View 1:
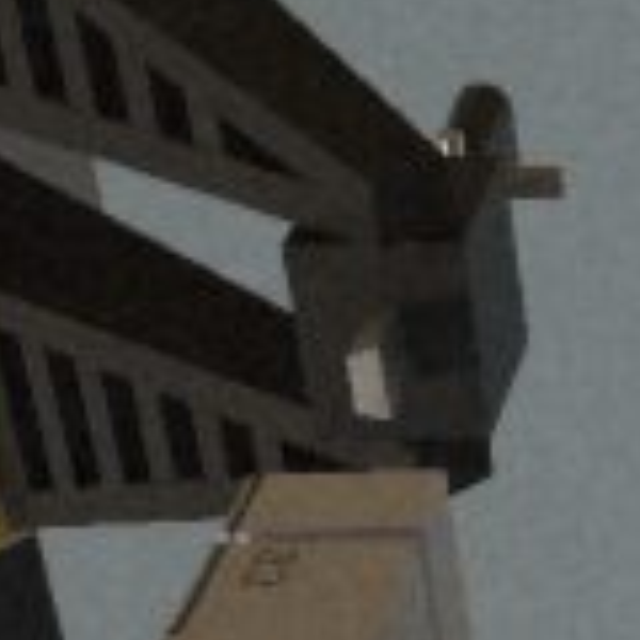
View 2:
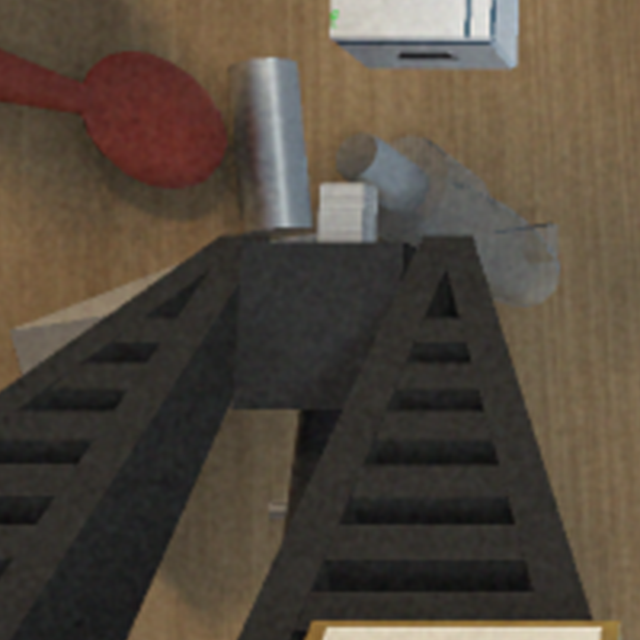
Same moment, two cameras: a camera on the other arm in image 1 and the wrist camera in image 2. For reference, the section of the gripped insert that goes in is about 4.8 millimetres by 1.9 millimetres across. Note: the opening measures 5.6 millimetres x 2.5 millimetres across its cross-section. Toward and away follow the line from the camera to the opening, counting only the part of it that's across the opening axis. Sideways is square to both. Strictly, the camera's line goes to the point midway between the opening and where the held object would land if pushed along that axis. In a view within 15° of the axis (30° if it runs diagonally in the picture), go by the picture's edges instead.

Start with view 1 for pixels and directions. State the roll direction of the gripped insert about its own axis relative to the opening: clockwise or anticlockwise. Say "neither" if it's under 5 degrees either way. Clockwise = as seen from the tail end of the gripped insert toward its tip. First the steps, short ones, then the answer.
Across its tip, its midline runs from [350, 385] to [384, 385]
Matched to the opening, that would run from [350, 385] to [384, 385]
So it's rolled about 0°
Answer: neither
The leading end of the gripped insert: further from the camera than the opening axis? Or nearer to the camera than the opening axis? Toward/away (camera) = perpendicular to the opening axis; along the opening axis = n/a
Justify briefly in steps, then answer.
View 1: tip at [367, 385], opening at [369, 577]
View 2: tip at [345, 185], opening at [426, 56]
Let g be the gap along the axis, d the offset away from view 1's camera, and s the offset to the right in view 1
s ≈ -4.3 mm
In view 1 it looks 9.9 mm out along the axis: 0.56 g - 0.83 d - 0.02 s = 9.9
In view 2 it looks 10.9 mm out along the axis: 0.98 g - 0.15 d + 0.16 s = 10.9
Solving: g = 11.2 mm, d = -4.3 mm
Answer: nearer
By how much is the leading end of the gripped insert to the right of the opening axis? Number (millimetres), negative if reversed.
-4.3
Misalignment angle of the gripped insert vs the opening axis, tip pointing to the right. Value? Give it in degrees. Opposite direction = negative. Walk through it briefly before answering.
Tip at [367, 385]
30 mm back along its center line: [469, 177]
If it were straight, that would be at [469, 177]
The difference has a component of 0.0 px to the right
At about 15.59 px/mm, that's 0.0 / 15.59 = 0.0 mm
Its tail end leans asin(0.0 / 30) = 0° that way
Answer: 0
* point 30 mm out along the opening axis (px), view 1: [475, 330]
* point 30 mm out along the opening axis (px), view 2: [411, 416]
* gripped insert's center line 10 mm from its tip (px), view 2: [339, 307]
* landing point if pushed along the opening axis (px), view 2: [352, 51]
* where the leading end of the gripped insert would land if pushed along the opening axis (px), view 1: [319, 484]
